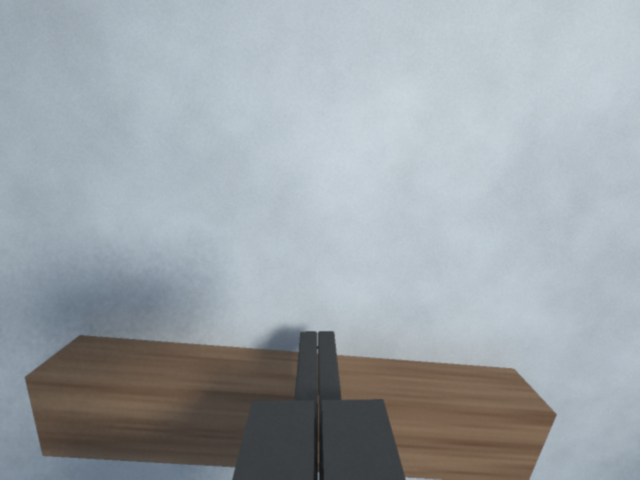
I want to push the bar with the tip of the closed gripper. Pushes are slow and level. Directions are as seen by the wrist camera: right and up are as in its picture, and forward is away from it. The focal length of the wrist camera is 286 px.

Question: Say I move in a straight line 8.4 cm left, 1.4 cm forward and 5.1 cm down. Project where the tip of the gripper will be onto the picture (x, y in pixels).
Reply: [141, 437]

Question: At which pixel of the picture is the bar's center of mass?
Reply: [299, 408]

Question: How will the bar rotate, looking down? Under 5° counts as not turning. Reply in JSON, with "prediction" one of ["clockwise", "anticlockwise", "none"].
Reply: {"prediction": "anticlockwise"}

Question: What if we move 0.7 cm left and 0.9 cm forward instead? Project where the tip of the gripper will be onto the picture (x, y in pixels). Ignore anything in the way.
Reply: [301, 333]

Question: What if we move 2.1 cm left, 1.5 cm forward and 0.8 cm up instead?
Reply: [274, 313]

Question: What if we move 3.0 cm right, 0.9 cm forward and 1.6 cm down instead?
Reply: [383, 368]

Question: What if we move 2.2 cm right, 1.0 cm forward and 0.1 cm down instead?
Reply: [365, 336]
